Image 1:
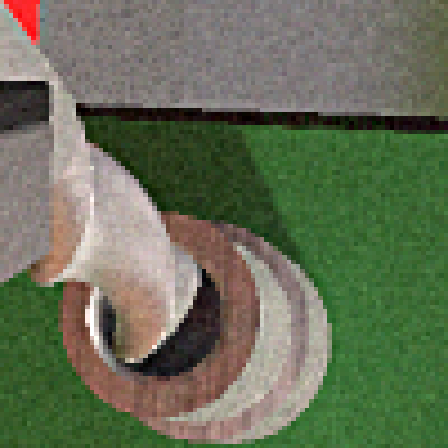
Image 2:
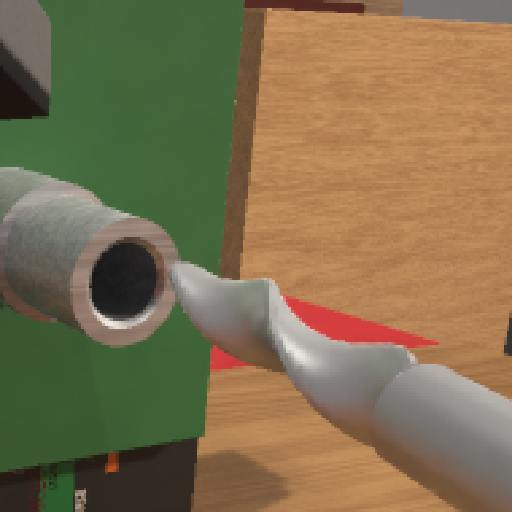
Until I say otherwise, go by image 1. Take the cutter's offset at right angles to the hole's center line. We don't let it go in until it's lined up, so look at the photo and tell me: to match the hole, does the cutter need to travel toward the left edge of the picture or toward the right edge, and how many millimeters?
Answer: Toward the left edge, 3.4 mm
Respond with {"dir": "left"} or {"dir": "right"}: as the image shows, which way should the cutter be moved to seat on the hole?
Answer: {"dir": "left"}
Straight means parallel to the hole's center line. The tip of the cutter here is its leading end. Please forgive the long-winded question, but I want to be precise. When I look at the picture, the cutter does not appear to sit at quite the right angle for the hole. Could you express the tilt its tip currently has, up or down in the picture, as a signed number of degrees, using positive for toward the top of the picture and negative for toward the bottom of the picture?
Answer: -9°
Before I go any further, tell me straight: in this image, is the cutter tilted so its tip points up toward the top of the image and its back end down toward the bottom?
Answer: No
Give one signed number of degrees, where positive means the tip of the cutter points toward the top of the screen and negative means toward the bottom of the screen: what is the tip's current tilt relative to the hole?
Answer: -9
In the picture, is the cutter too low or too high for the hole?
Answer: It's too low in the picture.
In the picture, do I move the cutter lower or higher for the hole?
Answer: Move it higher in the picture.
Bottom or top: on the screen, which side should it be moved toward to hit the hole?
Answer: top
